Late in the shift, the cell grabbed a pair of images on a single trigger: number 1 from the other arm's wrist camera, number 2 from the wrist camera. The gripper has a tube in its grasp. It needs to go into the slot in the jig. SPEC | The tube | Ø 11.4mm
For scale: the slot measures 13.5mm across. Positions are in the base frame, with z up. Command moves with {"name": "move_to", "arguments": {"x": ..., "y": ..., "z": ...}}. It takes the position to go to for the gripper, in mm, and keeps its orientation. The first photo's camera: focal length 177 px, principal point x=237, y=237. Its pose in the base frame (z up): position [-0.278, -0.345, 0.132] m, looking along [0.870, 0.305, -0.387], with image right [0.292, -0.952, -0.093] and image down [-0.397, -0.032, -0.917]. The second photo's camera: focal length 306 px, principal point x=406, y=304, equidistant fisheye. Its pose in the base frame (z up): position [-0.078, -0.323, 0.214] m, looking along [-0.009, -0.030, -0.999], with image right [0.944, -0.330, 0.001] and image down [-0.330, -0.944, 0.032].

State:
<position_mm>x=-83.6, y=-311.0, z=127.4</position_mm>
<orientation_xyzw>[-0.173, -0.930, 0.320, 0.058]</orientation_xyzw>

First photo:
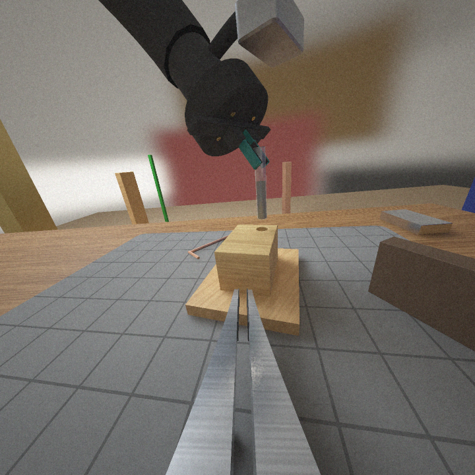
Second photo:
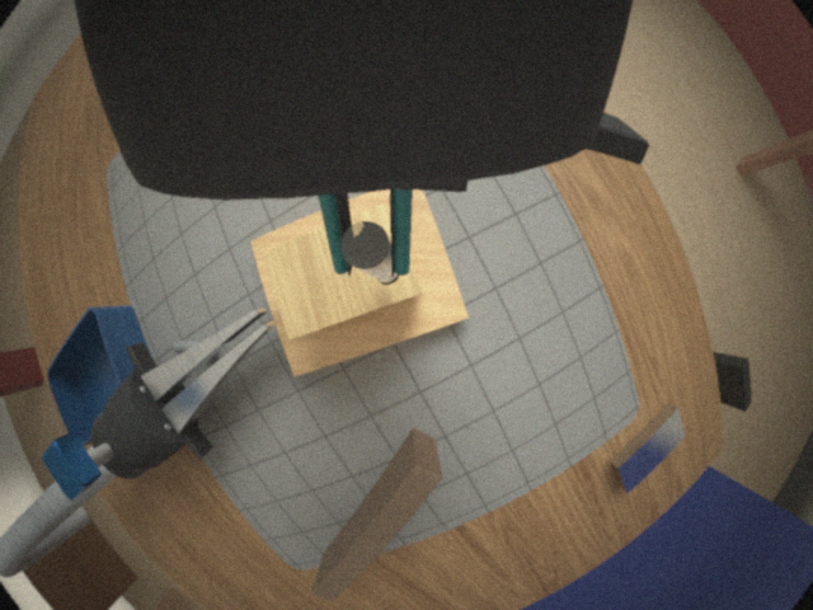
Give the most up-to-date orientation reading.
[-0.173, -0.930, 0.320, 0.058]

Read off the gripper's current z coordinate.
127.4 mm
